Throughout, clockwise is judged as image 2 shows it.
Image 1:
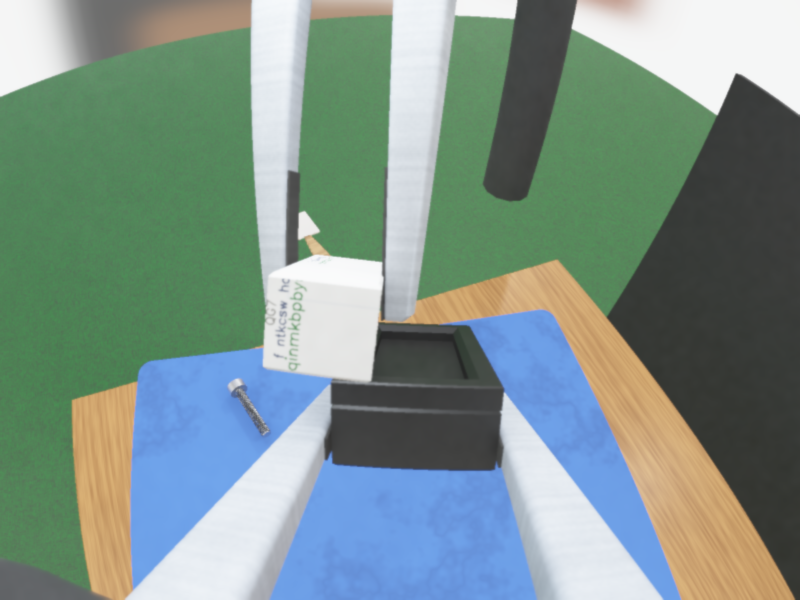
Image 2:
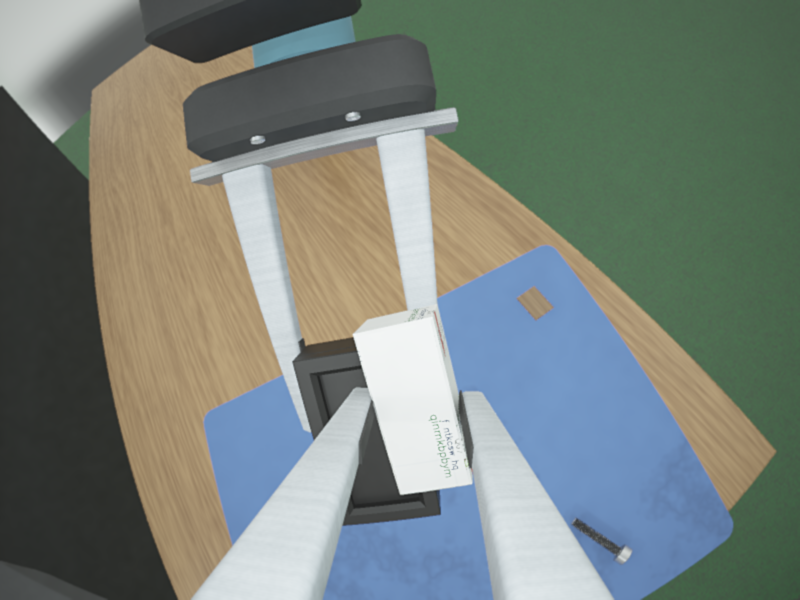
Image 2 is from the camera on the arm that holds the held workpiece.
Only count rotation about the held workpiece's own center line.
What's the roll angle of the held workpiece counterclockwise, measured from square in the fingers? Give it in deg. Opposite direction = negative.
16
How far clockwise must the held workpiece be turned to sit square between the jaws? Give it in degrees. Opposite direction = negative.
16
